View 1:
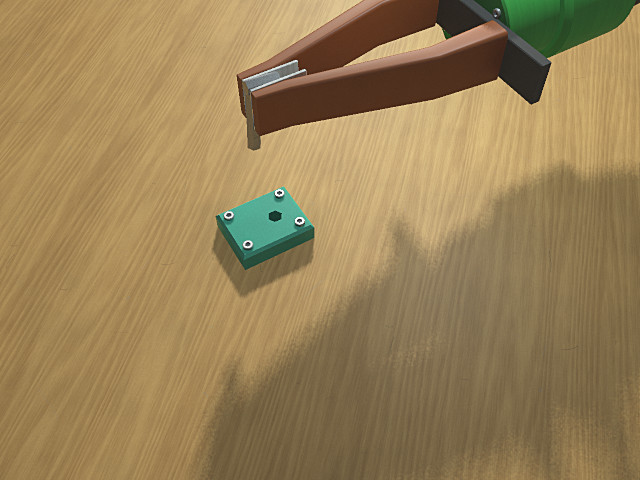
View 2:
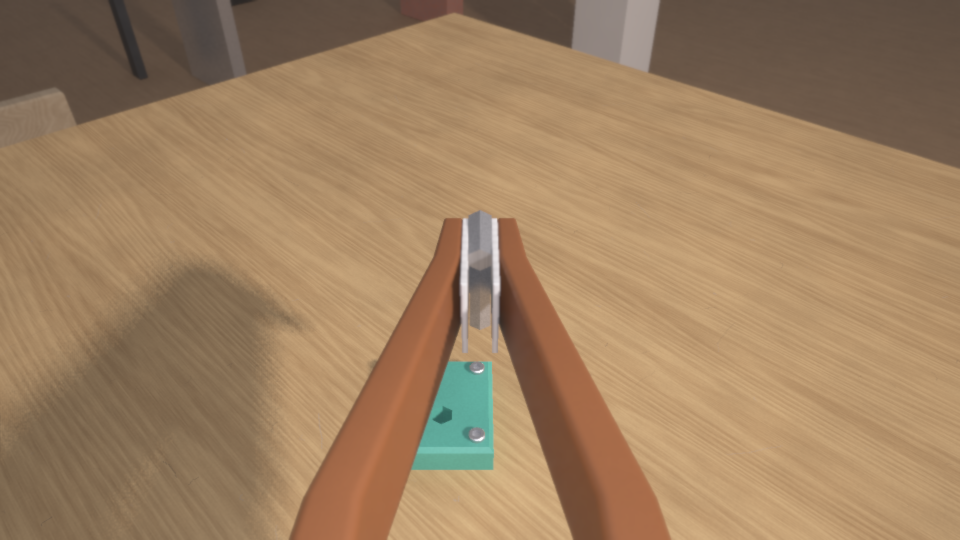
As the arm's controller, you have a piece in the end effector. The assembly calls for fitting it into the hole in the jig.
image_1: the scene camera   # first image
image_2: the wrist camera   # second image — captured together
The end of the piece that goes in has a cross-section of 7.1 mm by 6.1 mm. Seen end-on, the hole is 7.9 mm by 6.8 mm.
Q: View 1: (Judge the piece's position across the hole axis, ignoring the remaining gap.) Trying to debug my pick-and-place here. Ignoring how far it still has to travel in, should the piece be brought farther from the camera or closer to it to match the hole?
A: Closer

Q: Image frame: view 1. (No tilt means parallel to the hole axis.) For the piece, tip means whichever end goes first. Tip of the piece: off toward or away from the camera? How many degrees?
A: Toward, 2°

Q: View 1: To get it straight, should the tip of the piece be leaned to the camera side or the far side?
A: Lean it 2° to the far side.

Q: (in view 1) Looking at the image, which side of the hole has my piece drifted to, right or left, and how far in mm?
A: Left, 6.6 mm

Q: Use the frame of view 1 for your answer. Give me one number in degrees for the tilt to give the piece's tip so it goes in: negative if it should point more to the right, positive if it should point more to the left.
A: -4°
